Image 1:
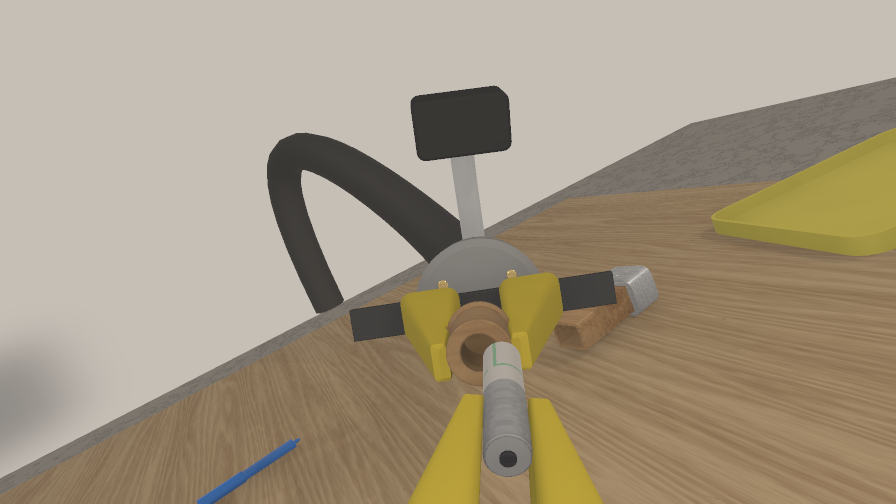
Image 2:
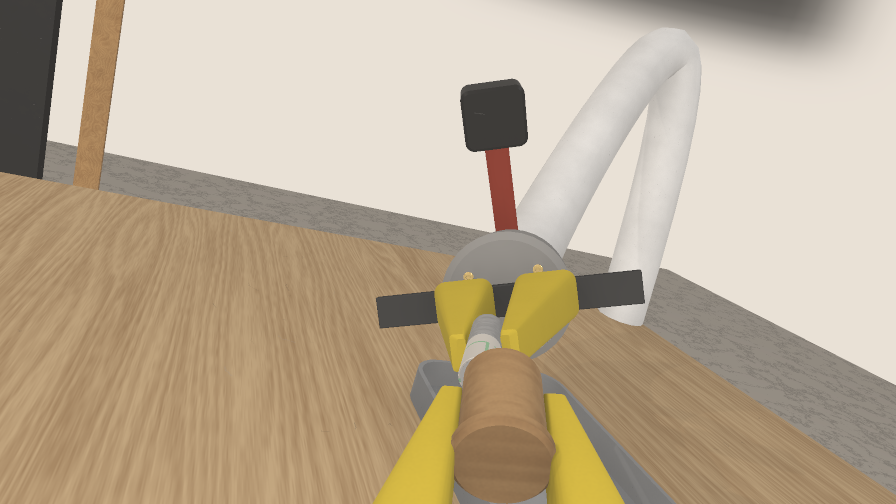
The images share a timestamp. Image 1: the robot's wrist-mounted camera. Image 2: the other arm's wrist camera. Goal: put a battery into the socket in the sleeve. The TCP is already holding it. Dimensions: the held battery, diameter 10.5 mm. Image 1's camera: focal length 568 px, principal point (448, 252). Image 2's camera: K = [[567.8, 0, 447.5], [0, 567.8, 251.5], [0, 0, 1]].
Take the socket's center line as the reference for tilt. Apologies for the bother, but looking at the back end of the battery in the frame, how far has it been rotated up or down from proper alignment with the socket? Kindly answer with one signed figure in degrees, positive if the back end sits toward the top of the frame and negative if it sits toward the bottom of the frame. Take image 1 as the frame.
-14°
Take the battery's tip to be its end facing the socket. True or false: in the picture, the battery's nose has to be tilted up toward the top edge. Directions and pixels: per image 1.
False
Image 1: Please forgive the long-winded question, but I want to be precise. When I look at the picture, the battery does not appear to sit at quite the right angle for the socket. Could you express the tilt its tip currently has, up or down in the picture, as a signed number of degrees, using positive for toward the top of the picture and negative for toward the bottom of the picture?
+14°
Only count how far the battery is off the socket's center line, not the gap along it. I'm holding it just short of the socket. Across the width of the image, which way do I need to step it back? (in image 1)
To the left.
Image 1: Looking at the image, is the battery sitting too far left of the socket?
No
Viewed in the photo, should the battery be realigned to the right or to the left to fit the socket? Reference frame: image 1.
Left
